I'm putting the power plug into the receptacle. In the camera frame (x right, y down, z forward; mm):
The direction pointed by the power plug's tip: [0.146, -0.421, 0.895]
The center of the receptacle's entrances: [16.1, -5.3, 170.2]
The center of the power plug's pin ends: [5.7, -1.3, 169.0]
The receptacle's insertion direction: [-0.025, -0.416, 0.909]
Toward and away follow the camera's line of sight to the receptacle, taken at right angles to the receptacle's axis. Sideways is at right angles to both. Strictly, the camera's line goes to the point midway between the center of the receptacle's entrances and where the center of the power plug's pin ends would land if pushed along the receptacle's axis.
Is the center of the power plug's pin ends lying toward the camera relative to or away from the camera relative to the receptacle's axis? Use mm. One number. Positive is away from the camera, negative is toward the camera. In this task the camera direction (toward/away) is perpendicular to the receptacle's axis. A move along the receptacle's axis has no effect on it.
0.8
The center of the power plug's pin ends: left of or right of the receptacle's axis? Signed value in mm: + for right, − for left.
-10.9
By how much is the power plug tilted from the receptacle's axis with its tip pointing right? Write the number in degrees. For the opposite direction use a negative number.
10
